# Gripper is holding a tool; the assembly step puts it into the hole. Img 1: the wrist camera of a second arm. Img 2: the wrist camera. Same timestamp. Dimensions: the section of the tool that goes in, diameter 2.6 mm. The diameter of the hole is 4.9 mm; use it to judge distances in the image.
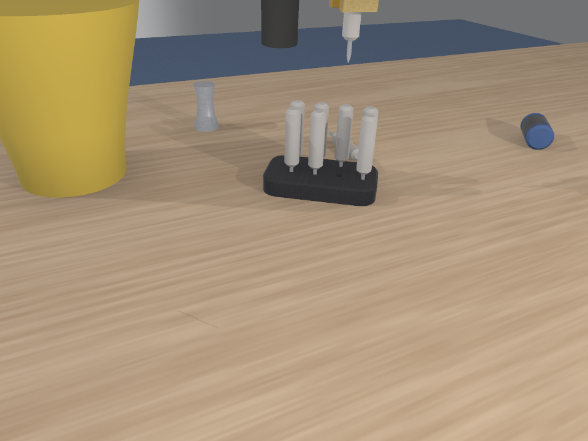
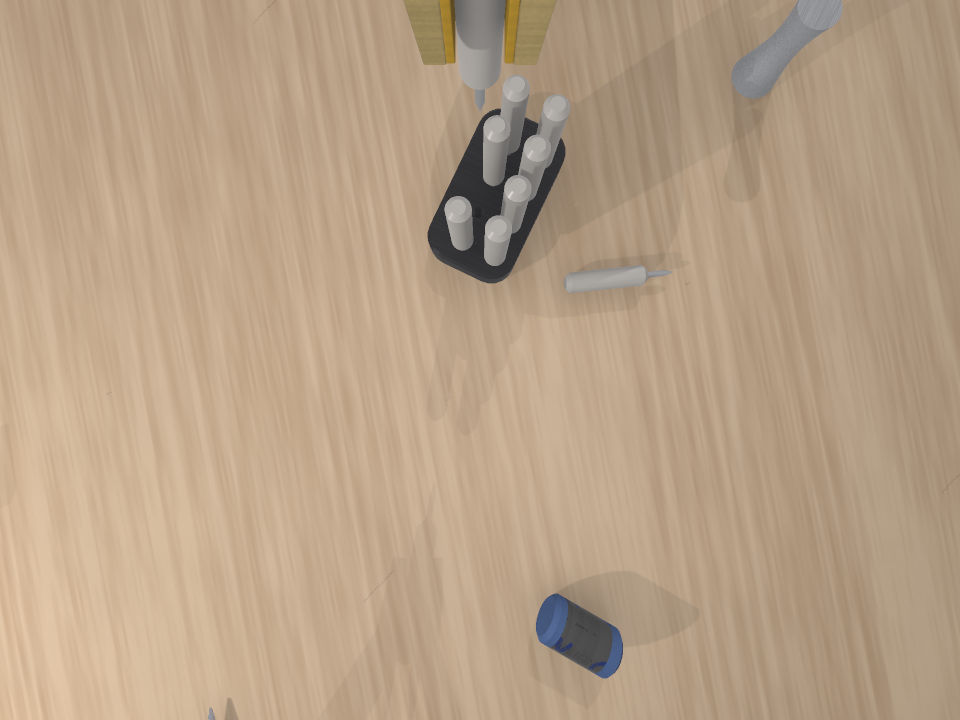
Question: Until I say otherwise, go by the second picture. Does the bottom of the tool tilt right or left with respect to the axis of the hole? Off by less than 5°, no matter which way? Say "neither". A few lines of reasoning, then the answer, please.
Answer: Bottom at (479, 110)
30 mm back along its center line: (479, 8)
If it were straight, that would be at (479, 8)
The difference has a component of 0.0 px left
At about 5.3 px/mm, that's 0.0 / 5.3 = 0.0 mm
Its back end leans asin(0.0 / 30) = 0° that way
Answer: neither
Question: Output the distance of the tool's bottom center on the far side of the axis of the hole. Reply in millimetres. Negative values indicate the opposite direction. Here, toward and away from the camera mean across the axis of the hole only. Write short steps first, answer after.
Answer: The second picture: bottom at (479, 110), hole at (478, 212)
The first picture: bottom at (348, 62), hole at (338, 175)
Let g be the gap along the axis, d the offset away from the second picture's camera, and s the offset to the right in the second picture
s ≈ 0.8 mm
In the second picture it looks 25.3 mm out along the axis: 0.35 g + 0.94 d - 0.01 s = 25.3
In the first picture it looks 64.3 mm out along the axis: 0.9 g - 0.17 d + 0.4 s = 64.3
Solving: g = 71.2 mm, d = 0.4 mm
Answer: 0.4
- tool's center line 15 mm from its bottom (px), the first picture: (350, 35)
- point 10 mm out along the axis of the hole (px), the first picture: (339, 161)
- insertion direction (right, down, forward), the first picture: [-0.03, 0.85, 0.52]
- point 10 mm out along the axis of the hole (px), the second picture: (478, 203)
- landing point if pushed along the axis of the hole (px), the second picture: (479, 212)
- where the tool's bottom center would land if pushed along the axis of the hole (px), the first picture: (338, 174)
